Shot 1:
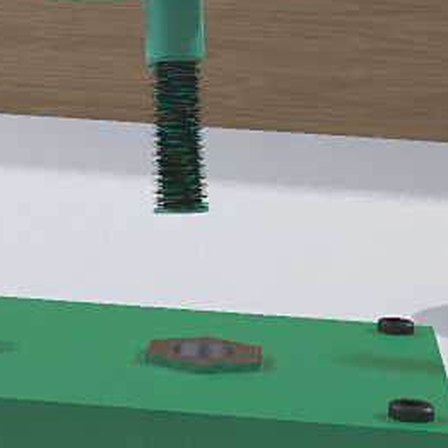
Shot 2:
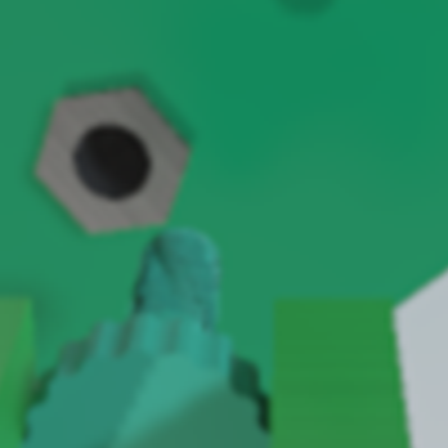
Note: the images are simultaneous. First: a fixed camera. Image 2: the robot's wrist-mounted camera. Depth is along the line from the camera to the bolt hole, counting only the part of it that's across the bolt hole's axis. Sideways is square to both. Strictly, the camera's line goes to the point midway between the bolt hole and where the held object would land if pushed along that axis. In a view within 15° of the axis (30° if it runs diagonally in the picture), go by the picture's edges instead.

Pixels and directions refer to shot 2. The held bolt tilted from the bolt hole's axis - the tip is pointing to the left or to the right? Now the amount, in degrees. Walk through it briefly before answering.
Tip at (180, 265)
30 mm back along its center line: (158, 400)
If it were straight, that would be at (113, 399)
The difference has a component of 38.3 px to the right
At about 12.49 px/mm, that's 38.3 / 12.49 = 3.1 mm
Its tail end leans asin(3.1 / 30) = 6° that way, so its tip points to the left
Answer: Left, 6°
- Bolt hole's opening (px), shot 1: (204, 350)
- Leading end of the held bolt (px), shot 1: (181, 212)
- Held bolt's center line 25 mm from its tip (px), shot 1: (174, 25)
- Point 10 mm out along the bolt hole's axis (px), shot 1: (208, 273)
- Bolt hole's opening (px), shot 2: (112, 162)
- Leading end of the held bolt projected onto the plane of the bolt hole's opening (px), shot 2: (208, 209)
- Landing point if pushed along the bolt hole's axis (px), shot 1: (175, 331)
